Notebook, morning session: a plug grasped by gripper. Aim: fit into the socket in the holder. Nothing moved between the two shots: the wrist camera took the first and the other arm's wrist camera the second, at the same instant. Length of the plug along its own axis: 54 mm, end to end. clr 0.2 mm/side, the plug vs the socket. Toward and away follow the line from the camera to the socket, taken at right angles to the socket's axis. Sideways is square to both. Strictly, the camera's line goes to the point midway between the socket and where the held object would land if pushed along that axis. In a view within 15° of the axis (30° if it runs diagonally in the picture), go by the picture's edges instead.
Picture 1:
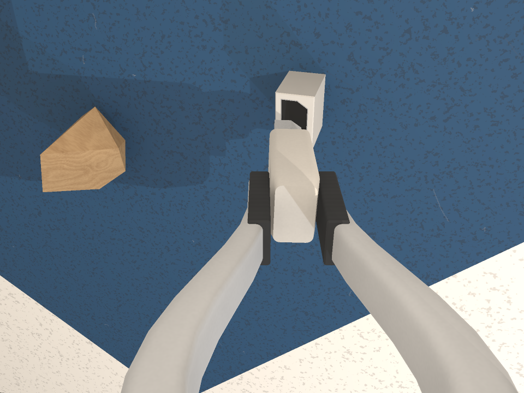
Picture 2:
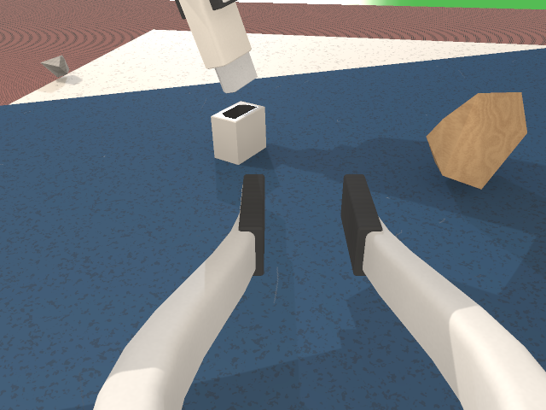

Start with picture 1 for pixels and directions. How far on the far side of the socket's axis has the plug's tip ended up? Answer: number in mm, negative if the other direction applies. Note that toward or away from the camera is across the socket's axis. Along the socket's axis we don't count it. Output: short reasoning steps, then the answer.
Picture 1: tip at (286, 143), socket at (293, 122)
Picture 2: tip at (239, 85), socket at (238, 110)
Let g be the gap along the axis, d the offset away from picture 1's camera, and s the offset to the right in picture 1
s ≈ 1.1 mm
In picture 1 it looks 8.3 mm out along the axis: 0.5 g + 0.86 d = 8.3
In picture 2 it looks 12.8 mm out along the axis: 0.93 g + 0.17 d + 0.32 s = 12.8
Solving: g = 13.0 mm, d = 2.1 mm
So: 2.1
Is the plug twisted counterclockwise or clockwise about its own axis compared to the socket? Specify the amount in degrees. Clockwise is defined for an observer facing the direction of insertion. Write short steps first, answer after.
Across its tip, its midline runs from (273, 142) to (300, 143)
Matched to the socket, that would run from (273, 143) to (300, 143)
So it's rolled about 2° clockwise
So: clockwise, 2°
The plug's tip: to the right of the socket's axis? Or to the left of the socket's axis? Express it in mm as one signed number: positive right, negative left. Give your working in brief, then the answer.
Tip at (286, 143), socket at (293, 122)
Gap along the axis ≈ 13.0 mm
Pushed straight in, it lands at (294, 128)
Its miss has a component of 2.7 px right
Scale that way ≈ 2.38 px/mm
Offset = 2.7 / 2.38 = 1.1 mm
So: 1.1
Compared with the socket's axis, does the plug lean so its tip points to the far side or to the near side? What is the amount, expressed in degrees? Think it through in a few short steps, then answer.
Tip at (286, 143)
50 mm back along its center line: (294, 208)
If it were straight, that would be at (248, 219)
The difference has a component of 25.4 px to the near side
At about 2.39 px/mm, that's 25.4 / 2.39 = 10.6 mm
Its rear end leans asin(10.6 / 50) = 12° that way, so its tip points to the far side
So: far side, 12°
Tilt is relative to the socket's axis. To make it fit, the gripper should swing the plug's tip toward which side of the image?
Right
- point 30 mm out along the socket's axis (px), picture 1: (275, 159)
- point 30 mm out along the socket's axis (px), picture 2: (234, 53)
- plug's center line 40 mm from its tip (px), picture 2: (210, 7)
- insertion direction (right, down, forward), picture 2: [0.03, 0.85, 0.52]
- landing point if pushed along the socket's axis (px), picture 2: (240, 109)
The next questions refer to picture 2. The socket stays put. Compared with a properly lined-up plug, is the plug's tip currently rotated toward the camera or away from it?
The tip is rotated 5° toward the camera.
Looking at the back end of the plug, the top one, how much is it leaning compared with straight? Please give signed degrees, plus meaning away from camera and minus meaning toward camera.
+5°
